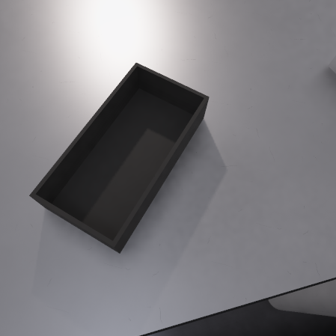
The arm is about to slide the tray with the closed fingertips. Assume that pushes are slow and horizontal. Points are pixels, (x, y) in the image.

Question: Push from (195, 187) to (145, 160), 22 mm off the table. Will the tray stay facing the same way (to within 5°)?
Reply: Yes.
